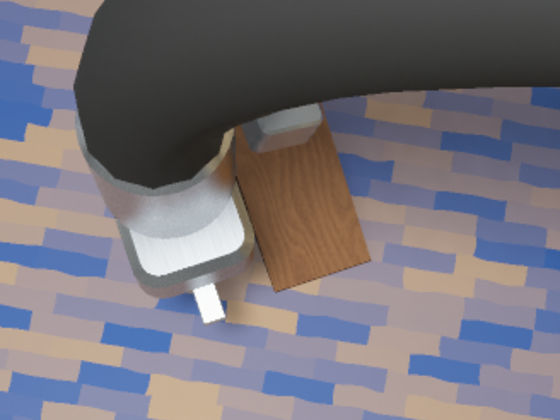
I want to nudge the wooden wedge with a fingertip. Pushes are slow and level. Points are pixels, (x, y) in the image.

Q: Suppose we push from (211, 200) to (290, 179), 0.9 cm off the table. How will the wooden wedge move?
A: It slides along with almost no turn.
